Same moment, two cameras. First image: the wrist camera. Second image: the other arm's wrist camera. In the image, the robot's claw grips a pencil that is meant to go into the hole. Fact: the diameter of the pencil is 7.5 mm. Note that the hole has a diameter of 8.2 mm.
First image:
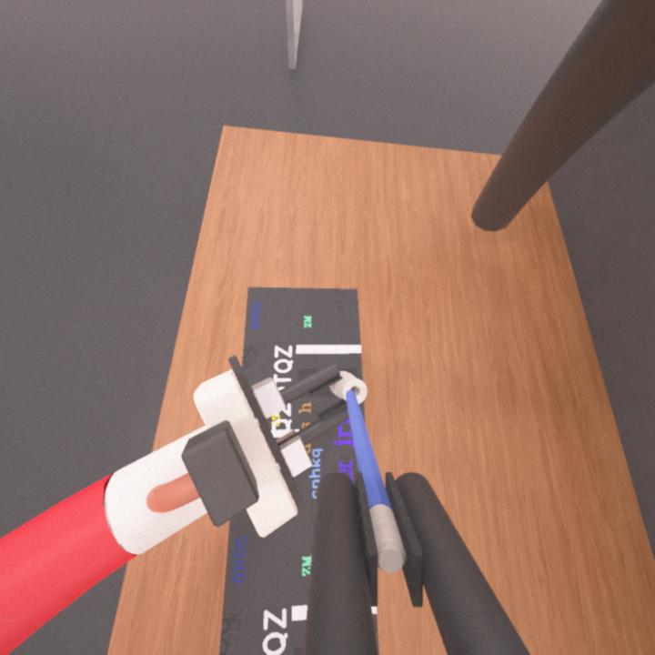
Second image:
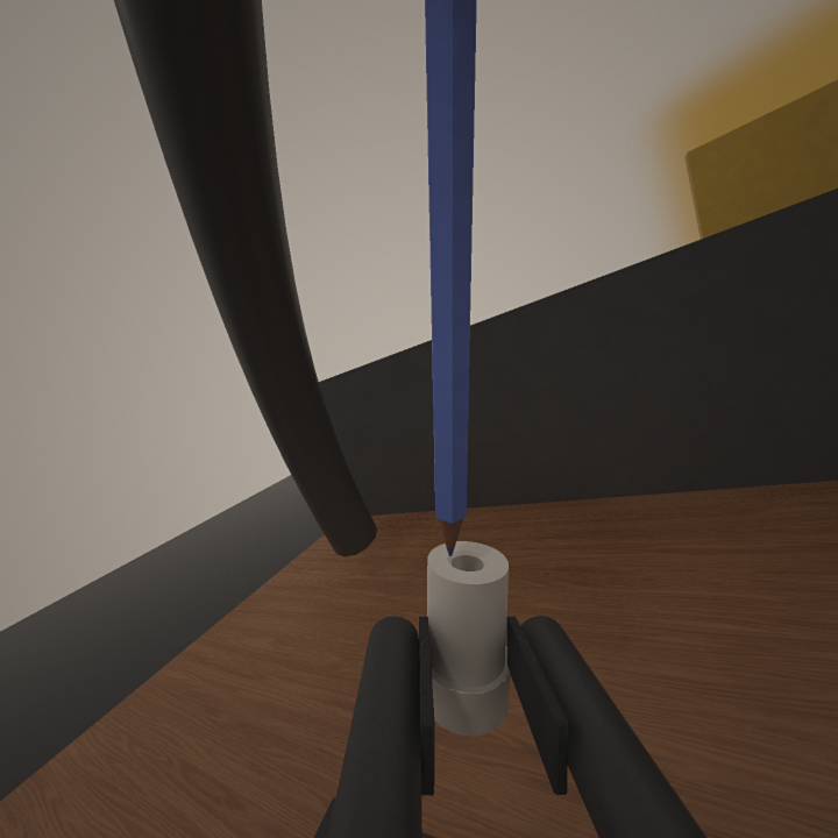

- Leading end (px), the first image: (349, 390)
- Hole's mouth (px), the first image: (355, 391)
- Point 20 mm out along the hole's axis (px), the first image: (364, 397)
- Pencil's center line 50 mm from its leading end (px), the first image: (355, 414)
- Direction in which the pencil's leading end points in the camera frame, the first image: [0.01, -0.04, 1.00]
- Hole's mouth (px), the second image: (467, 560)
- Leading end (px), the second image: (450, 555)
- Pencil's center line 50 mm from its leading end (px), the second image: (450, 337)
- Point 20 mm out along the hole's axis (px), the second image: (469, 482)
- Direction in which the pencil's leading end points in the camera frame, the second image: [0.04, 0.93, 0.37]
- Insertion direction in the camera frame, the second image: [-0.01, 0.99, 0.11]
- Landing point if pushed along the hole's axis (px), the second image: (450, 571)
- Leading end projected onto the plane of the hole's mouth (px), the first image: (347, 389)
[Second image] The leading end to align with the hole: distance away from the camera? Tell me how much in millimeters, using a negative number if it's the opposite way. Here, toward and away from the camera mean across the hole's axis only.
5
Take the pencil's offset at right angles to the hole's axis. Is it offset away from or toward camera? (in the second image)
Toward
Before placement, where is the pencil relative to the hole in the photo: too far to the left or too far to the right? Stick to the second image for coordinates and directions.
It's too far to the left.
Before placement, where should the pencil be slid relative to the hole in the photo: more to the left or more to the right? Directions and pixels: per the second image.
It should be slid more to the right.
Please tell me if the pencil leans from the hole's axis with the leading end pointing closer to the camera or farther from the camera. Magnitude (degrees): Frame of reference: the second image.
Farther, 15.3°
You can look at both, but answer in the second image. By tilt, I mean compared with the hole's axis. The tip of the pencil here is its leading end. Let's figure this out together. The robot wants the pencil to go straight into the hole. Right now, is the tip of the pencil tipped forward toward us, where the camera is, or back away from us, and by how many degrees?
Back away from us, 15.3 degrees.
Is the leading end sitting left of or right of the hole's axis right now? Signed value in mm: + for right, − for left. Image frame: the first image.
-6
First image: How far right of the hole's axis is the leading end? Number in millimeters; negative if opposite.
-6
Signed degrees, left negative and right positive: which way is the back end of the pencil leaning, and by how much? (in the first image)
-14.8°
